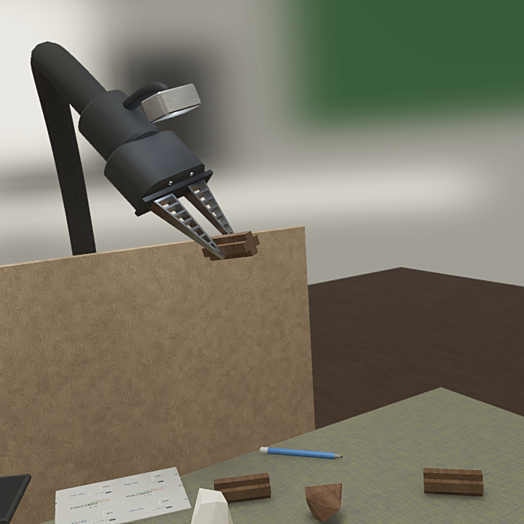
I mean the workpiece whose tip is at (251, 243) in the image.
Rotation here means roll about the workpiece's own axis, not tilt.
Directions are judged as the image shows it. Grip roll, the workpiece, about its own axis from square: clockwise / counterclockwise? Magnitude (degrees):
0.0°
